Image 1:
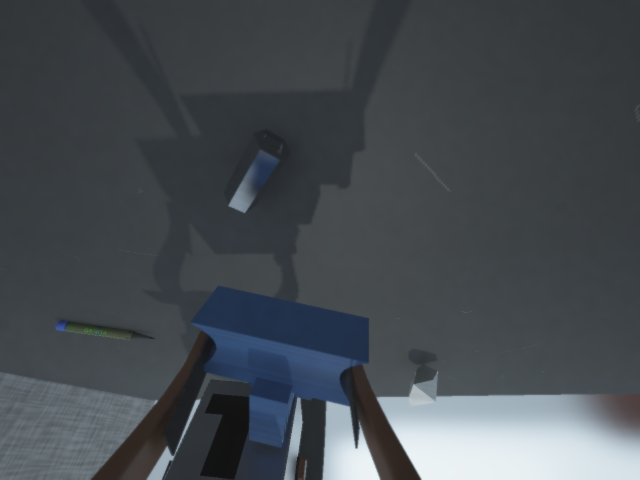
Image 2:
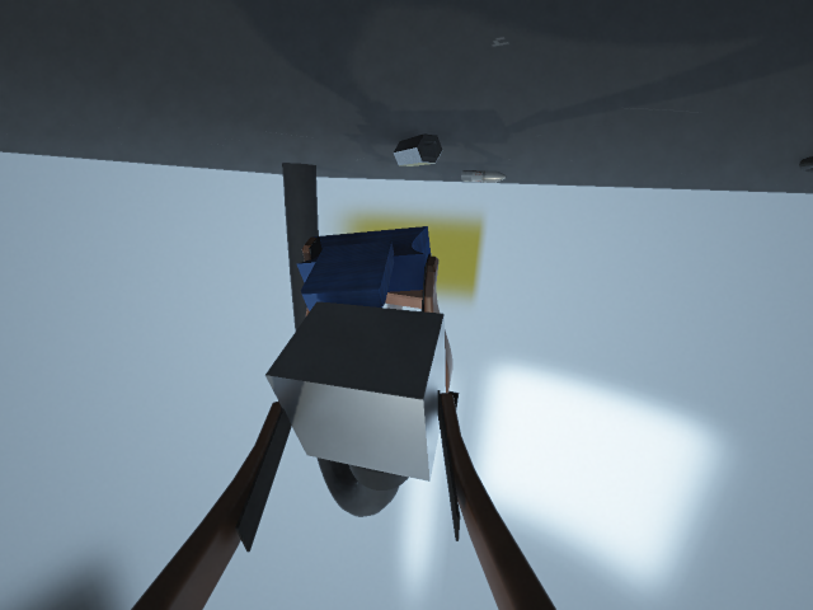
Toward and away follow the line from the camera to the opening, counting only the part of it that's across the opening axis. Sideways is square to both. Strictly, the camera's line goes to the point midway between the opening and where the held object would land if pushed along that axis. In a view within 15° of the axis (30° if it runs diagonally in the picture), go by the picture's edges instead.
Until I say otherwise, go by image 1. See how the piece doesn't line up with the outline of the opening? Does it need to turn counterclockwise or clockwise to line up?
counterclockwise
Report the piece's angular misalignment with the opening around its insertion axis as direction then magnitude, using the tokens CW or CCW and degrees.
CW 3.5
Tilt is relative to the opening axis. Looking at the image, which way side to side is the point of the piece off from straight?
Left
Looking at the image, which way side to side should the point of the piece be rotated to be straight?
Right
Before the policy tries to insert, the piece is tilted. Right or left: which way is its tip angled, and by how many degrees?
Left, 7.9 degrees
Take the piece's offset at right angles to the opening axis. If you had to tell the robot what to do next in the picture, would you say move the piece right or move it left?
I'd say move it left.
